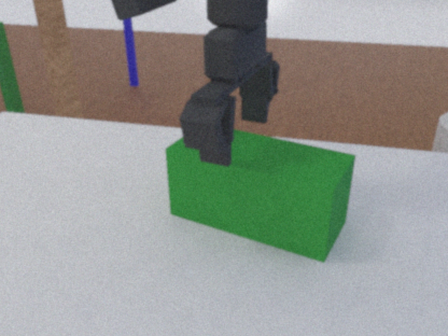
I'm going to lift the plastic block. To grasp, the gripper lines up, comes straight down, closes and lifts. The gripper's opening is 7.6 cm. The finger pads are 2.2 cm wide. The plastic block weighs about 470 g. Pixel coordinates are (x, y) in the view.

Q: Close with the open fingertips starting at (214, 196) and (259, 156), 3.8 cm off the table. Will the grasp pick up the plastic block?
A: Yes.
